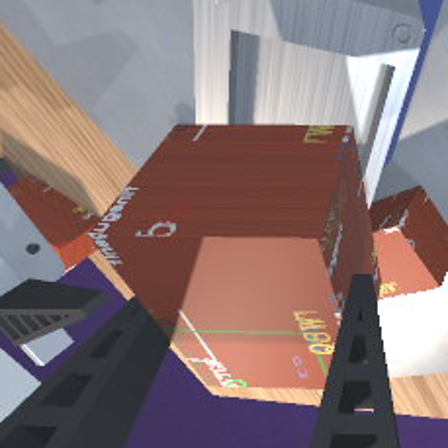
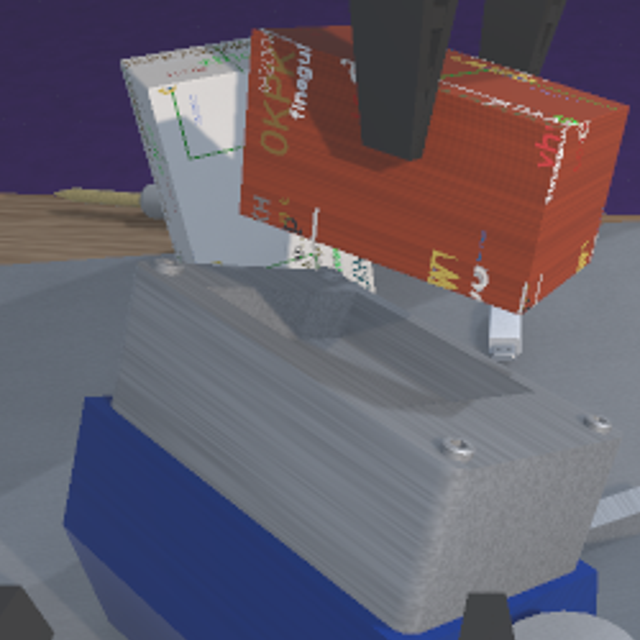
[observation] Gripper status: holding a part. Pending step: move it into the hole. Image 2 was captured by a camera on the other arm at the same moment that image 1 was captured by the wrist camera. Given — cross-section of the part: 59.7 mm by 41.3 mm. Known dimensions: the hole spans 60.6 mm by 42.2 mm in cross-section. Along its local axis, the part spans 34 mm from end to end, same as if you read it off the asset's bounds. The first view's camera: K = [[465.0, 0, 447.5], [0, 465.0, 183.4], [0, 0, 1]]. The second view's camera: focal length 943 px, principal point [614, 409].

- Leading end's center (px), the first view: [294, 214]
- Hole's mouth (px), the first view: [303, 138]
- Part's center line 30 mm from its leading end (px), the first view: [258, 310]
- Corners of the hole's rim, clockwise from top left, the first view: [230, 29], [395, 66], [353, 213], [225, 198]
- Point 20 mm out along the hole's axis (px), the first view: [297, 183]
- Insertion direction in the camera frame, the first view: [-0.15, -0.69, 0.71]
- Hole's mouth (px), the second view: [374, 340]
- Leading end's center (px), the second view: [427, 239]
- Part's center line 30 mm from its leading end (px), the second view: [451, 93]
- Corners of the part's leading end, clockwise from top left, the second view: [239, 214], [353, 179], [590, 261], [520, 316]
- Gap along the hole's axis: 2.55 cm
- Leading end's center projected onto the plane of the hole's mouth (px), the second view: [395, 352]
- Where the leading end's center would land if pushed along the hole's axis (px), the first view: [301, 154]
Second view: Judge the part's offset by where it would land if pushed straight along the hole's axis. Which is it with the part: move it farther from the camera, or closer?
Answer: Move it farther from the camera, 4.2 mm.
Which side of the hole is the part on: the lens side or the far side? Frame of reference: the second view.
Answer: the lens side
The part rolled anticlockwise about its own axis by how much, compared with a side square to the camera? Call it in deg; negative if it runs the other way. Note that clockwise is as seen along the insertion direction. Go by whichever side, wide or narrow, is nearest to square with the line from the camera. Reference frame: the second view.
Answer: -24
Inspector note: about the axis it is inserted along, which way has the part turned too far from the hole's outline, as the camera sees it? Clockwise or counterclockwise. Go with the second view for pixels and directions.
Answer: counterclockwise
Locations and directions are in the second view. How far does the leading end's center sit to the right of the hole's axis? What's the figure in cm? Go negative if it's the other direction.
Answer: 0.51
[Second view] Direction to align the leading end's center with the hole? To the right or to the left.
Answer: Left
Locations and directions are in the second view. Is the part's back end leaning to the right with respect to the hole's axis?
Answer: No
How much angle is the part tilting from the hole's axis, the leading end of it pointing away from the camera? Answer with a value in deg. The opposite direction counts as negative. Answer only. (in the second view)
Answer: 8
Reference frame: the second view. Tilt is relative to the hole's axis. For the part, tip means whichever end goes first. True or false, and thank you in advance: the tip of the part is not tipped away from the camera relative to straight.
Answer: False
